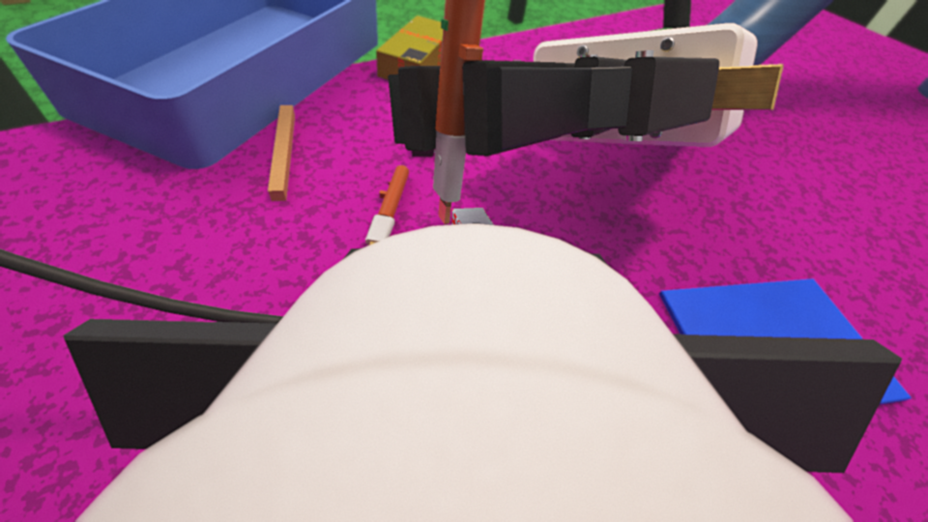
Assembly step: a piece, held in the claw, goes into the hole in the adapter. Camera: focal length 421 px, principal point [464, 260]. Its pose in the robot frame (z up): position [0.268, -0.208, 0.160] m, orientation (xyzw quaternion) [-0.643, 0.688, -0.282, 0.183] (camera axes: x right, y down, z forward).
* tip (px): [443, 219]
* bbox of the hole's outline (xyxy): [471, 222, 483, 230]
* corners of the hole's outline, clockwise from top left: [471, 222], [479, 222], [483, 229], [476, 230]
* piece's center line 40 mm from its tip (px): [459, 56]
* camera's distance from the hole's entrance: 11.6 cm
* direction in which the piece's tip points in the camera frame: [-0.11, 0.81, 0.58]
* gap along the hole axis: 2.5 mm
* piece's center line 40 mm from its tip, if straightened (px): [444, 52]
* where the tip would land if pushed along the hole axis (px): [443, 228]
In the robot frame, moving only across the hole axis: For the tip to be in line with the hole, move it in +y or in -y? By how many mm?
-y, 9.5 mm
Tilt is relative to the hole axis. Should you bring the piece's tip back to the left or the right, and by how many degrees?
The right, 5°
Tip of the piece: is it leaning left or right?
Left.
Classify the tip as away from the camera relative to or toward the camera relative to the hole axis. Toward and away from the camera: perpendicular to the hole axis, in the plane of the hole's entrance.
toward
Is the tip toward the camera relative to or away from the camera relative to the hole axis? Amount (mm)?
toward, 2.2 mm
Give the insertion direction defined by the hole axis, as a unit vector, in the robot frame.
[-0.39, -0.03, -0.92]
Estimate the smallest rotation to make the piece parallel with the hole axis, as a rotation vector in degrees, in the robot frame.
[-4, 8, 1]
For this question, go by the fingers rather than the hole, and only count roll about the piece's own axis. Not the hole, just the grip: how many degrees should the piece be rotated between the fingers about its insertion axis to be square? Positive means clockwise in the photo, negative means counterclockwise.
-30°
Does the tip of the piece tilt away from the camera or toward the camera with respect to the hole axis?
away
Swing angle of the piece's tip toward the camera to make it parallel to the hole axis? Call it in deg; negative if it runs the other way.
7
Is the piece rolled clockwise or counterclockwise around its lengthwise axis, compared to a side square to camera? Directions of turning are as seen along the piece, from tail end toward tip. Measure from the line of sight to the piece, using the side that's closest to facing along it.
counterclockwise
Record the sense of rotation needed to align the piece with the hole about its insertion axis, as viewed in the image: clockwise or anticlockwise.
clockwise
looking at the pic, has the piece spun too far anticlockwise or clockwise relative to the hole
anticlockwise
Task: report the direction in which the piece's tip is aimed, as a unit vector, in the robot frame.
[-0.26, 0.03, -0.96]
